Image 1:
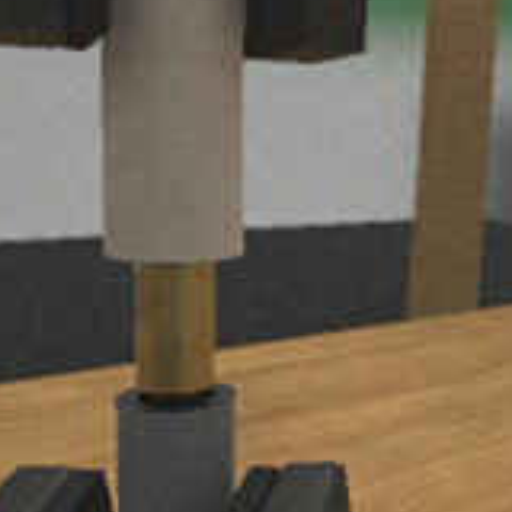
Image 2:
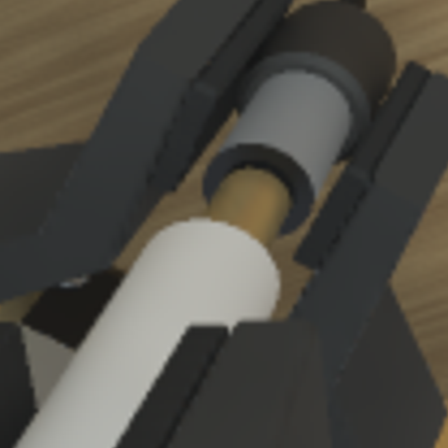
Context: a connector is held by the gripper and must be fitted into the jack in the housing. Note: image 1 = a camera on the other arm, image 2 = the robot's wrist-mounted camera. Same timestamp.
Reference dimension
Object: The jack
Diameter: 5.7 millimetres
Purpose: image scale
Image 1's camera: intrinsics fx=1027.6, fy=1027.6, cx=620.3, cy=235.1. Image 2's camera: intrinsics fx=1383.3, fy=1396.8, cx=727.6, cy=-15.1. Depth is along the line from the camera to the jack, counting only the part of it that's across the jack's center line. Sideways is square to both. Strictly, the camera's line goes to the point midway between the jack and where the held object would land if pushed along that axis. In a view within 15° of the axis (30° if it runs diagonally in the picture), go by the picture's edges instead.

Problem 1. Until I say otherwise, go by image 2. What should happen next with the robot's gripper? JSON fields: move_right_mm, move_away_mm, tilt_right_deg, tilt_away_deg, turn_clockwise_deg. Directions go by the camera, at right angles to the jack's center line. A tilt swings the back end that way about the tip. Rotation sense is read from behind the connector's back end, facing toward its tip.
{"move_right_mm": 0.0, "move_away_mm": -0.1, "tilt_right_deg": 0, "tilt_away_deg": 0, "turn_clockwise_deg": 0}
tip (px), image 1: (176, 394)
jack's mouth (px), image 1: (176, 396)
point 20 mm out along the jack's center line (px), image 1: (173, 134)
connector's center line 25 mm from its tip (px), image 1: (174, 64)
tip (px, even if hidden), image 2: (257, 193)
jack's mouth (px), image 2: (258, 191)
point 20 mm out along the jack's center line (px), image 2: (163, 360)
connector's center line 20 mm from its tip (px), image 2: (163, 362)
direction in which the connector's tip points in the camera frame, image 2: [-0.01, -0.40, 0.92]
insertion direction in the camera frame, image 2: [0.00, -0.40, 0.92]
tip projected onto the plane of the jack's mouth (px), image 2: (258, 192)
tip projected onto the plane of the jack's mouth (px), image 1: (176, 396)
